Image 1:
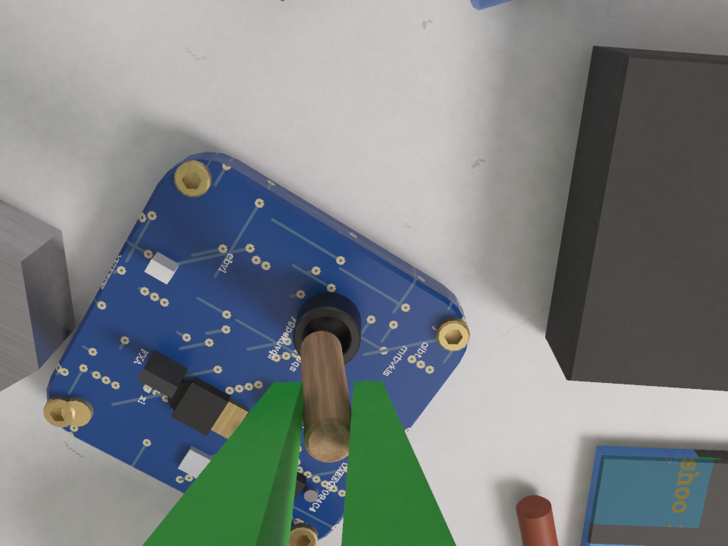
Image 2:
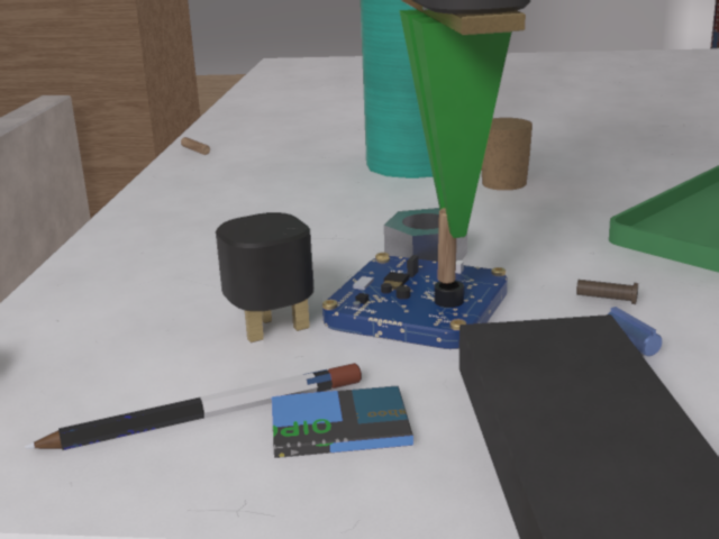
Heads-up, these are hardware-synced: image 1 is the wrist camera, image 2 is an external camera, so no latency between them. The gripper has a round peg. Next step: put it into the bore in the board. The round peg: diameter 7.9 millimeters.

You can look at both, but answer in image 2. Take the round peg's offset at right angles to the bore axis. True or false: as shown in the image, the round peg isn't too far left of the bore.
False
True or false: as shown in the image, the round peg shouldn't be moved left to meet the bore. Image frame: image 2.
True
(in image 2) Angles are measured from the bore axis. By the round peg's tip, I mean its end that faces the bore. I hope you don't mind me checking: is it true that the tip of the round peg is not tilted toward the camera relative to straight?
Yes
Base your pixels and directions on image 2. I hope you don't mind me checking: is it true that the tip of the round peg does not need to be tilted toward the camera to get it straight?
No
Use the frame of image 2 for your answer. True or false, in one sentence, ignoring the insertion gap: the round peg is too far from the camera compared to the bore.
True, it is too far from the camera.
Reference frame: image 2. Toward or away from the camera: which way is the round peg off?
Away from the camera
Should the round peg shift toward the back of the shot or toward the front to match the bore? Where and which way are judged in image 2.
Toward the front
